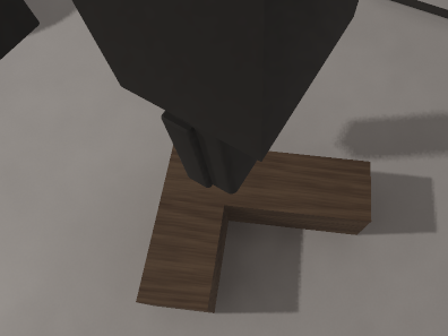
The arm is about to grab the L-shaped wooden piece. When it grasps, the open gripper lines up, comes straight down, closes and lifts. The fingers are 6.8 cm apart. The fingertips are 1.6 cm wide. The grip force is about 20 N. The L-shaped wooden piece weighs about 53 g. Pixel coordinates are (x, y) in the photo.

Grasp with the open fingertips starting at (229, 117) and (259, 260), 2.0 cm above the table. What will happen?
It's held firmly, and lifts cleanly.
